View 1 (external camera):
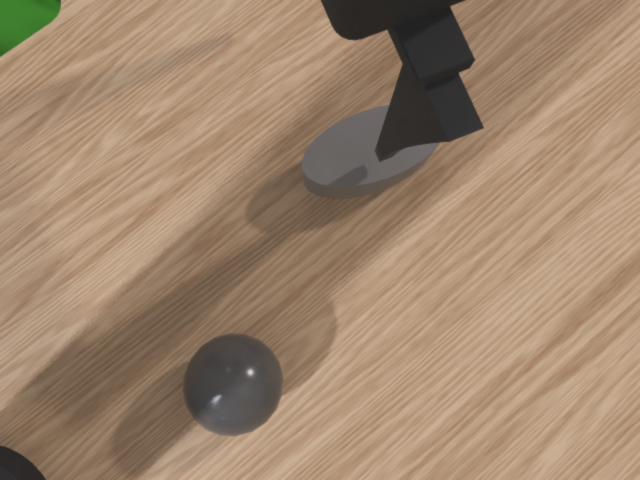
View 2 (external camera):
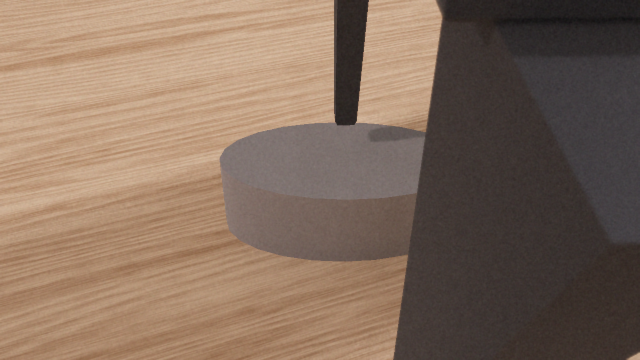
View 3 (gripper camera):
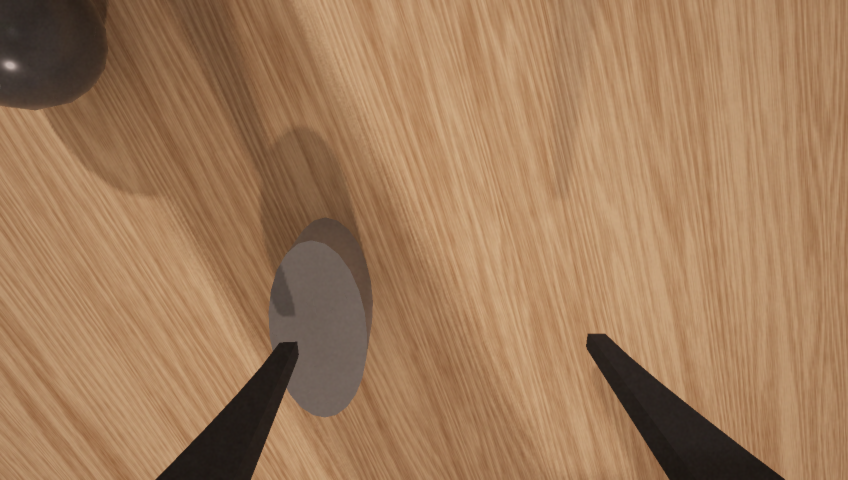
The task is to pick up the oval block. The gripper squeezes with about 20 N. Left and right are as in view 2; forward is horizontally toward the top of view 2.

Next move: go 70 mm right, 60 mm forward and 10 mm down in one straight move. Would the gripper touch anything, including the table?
No
